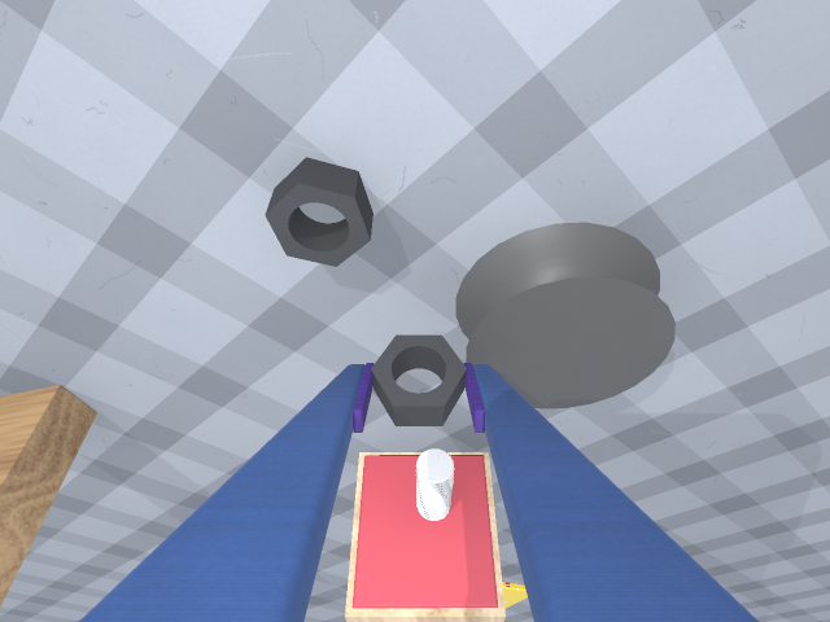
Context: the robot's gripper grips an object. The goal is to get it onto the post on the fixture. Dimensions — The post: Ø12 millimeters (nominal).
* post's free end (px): [435, 464]
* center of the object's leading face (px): [419, 390]
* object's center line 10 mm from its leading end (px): [418, 369]
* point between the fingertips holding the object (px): [418, 371]
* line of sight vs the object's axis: 29°
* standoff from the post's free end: 42 mm
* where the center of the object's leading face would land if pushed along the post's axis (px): [419, 470]

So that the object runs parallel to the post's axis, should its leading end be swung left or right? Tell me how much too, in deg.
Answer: 0°

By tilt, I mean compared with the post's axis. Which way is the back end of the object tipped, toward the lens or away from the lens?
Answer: Toward the lens

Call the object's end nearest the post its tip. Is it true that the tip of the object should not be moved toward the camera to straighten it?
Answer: No

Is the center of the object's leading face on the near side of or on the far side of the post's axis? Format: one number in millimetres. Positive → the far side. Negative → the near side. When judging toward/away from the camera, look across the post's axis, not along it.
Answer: -2

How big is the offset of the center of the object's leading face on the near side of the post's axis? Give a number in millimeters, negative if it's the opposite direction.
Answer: 2
